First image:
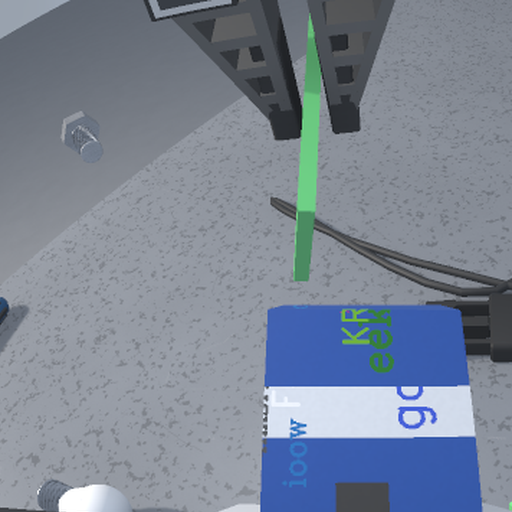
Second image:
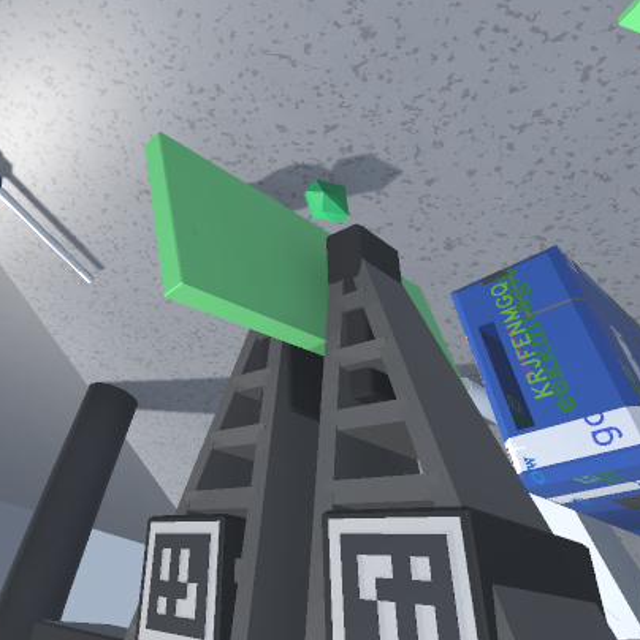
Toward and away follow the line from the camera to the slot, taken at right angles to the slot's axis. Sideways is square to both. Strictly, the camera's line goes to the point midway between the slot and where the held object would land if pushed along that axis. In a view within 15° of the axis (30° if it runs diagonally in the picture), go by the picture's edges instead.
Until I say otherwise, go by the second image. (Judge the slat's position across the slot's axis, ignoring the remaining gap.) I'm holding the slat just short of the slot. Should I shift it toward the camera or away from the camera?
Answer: I should shift it toward the camera.

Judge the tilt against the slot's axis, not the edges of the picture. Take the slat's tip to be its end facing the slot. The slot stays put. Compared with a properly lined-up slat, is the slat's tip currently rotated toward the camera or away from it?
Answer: The tip is rotated 6° away from the camera.

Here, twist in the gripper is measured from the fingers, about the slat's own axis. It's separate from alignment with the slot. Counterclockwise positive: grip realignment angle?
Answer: -12°

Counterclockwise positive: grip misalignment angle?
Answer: +12°

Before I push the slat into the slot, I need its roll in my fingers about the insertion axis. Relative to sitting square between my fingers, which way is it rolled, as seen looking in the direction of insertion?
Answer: Counterclockwise

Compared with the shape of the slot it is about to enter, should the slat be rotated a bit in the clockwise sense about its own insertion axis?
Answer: Yes

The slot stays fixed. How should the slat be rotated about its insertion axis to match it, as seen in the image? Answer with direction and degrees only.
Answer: clockwise 3 degrees

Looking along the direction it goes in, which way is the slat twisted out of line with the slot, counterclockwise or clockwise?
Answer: It's twisted 3° counterclockwise out of line.

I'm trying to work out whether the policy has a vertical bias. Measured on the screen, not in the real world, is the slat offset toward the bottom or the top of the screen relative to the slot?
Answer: Bottom

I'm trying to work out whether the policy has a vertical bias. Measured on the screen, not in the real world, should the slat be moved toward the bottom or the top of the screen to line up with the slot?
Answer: Top

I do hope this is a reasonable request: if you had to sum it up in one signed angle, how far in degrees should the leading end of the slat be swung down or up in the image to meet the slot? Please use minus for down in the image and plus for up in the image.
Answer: -2°
